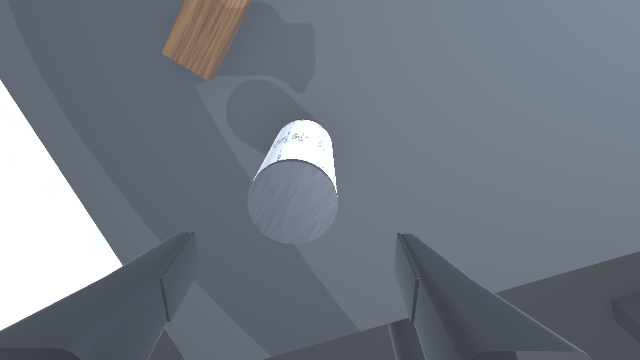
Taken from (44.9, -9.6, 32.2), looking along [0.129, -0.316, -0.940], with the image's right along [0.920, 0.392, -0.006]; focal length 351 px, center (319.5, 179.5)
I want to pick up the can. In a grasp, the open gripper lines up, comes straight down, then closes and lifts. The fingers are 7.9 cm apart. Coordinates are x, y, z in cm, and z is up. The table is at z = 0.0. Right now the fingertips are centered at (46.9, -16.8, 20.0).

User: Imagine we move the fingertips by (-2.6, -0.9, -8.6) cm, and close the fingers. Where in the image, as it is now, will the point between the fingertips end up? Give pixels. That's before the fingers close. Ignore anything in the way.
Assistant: (262, 176)

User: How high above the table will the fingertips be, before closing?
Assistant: 11.4 cm

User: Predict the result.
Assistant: A finger hits the can on the way in.

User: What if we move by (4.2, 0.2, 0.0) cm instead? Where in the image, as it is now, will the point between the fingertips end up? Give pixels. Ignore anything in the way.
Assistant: (393, 282)

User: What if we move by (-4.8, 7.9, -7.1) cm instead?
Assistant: (275, 16)

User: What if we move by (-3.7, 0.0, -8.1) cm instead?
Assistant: (248, 159)
